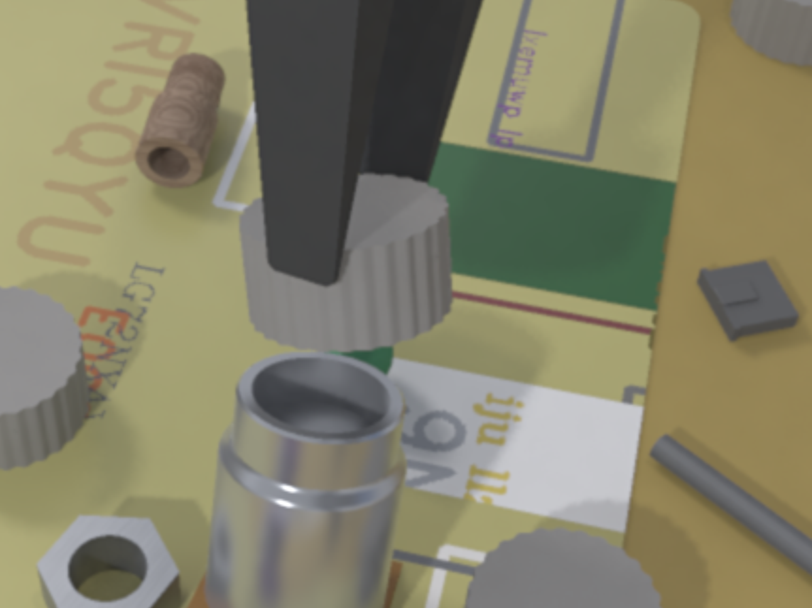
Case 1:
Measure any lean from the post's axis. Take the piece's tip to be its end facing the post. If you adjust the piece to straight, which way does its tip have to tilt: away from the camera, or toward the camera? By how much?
Away from the camera, 3 degrees

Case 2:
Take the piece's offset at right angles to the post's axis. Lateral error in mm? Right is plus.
4.1 mm

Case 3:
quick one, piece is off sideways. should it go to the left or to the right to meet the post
to the left

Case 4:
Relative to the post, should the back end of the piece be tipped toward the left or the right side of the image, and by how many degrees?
Toward the right side, 11 degrees

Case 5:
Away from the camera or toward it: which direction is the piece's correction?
Toward the camera.

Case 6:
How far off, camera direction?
9.1 mm too far from the camera.
